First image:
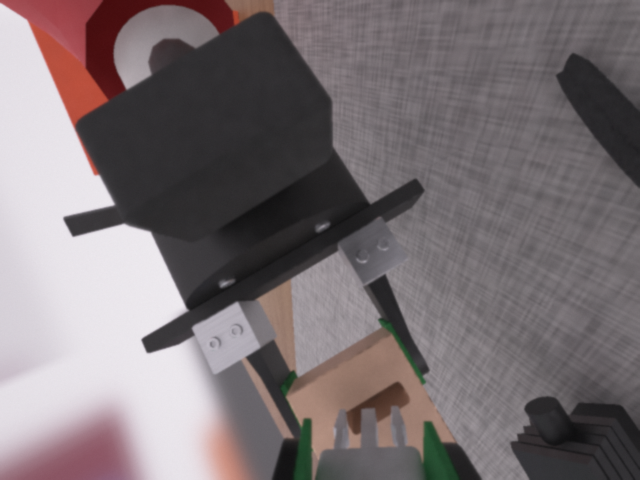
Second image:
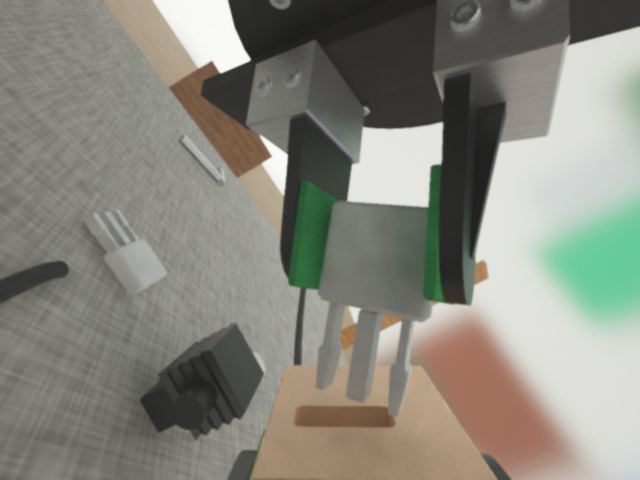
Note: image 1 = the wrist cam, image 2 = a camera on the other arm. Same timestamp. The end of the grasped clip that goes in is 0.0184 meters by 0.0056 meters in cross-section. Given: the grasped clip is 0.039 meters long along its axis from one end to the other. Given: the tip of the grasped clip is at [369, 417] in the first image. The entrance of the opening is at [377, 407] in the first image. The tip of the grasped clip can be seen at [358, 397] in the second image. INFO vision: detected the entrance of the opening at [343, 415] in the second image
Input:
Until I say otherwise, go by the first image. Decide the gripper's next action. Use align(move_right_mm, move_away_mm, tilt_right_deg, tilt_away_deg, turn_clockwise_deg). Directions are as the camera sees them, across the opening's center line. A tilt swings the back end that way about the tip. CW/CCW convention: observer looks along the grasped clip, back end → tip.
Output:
align(2.8, -0.3, 8, -9, -23)
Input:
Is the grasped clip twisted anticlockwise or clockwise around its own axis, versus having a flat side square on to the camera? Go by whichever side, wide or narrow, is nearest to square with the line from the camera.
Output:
anticlockwise
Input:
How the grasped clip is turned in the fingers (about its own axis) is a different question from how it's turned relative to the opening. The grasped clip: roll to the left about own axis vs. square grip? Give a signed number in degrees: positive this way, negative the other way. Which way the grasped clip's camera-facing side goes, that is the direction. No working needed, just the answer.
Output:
+8
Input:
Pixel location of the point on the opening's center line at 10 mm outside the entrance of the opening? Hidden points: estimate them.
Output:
[381, 422]
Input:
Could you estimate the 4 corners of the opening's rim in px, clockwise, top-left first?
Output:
[342, 414], [399, 379], [412, 401], [354, 436]
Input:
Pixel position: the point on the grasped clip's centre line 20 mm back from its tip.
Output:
[370, 472]
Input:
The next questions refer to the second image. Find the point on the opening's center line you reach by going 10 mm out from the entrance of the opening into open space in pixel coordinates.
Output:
[343, 366]
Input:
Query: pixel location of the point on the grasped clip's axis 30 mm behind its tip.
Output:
[381, 247]
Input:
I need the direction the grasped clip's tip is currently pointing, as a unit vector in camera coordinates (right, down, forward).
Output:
[-0.17, 0.98, -0.08]
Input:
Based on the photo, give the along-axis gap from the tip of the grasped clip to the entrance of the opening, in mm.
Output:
4.1 mm
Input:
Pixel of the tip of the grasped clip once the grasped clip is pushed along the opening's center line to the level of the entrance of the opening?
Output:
[358, 417]
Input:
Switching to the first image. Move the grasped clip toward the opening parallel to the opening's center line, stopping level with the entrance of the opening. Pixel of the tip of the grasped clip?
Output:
[368, 411]
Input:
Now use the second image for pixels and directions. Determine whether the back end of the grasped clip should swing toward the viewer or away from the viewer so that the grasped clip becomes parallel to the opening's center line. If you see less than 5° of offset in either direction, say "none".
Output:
toward
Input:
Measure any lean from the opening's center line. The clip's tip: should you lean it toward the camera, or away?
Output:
away
